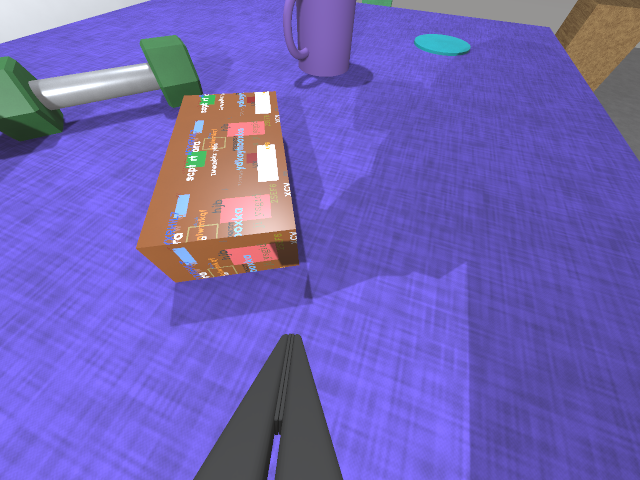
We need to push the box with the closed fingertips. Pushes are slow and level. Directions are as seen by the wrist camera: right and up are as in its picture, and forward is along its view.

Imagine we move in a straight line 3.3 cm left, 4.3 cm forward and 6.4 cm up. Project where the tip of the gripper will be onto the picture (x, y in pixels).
(248, 213)

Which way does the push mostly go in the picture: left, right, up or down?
up

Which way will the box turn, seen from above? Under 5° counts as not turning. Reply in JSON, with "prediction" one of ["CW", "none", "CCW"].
{"prediction": "none"}
